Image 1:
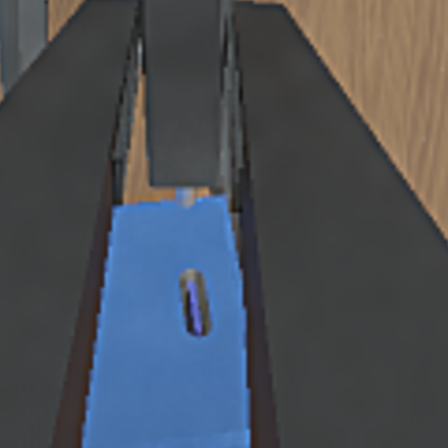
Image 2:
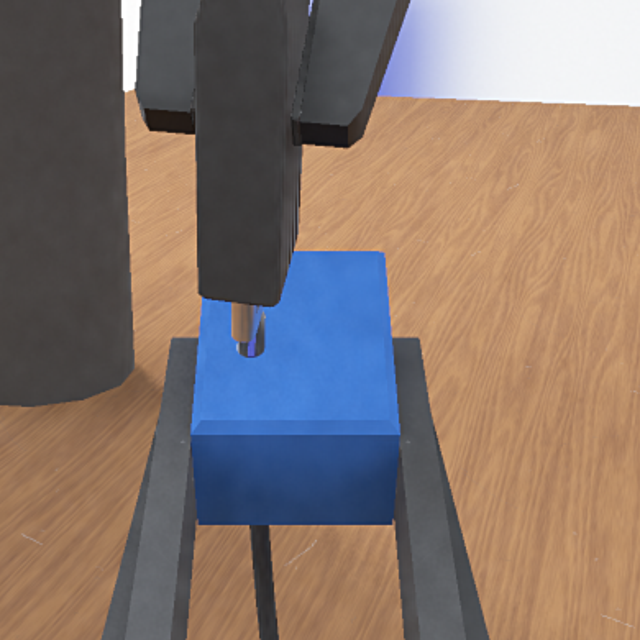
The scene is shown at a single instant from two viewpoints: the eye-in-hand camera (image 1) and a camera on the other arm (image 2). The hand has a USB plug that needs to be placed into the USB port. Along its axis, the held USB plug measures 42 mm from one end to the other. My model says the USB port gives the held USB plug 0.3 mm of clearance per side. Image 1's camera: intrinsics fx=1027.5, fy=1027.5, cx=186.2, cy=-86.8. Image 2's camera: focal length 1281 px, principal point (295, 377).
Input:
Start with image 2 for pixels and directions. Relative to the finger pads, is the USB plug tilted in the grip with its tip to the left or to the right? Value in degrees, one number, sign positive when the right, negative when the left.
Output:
-2
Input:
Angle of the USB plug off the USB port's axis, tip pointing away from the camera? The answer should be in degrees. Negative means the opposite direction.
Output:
-1
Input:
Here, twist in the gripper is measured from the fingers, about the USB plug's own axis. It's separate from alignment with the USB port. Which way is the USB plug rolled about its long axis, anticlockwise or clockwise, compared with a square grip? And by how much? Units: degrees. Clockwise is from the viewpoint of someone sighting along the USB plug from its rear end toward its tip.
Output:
0°
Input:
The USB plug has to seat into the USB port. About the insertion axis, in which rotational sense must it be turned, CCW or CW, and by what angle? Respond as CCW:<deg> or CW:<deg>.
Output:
CCW:9
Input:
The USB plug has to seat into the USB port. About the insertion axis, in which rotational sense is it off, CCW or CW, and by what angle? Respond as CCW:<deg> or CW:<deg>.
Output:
CW:9
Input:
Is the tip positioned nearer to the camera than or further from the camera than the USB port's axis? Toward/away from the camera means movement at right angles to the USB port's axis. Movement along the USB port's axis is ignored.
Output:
nearer
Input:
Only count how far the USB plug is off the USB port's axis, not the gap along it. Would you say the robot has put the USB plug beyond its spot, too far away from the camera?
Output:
No
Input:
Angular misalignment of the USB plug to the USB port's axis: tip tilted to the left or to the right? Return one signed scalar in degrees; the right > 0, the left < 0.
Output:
-2
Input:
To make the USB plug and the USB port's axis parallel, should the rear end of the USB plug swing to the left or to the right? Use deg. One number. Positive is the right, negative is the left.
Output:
-2
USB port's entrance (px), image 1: (195, 302)
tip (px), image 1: (185, 179)
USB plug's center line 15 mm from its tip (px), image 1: (185, 97)
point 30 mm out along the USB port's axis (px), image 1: (206, 138)
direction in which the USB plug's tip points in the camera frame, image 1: [0.00, 0.77, 0.64]
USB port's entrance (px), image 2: (251, 332)
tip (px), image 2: (248, 319)
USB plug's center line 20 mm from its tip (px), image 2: (251, 155)
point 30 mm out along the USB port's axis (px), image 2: (244, 107)
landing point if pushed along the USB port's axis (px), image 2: (251, 391)
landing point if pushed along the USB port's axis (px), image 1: (183, 231)
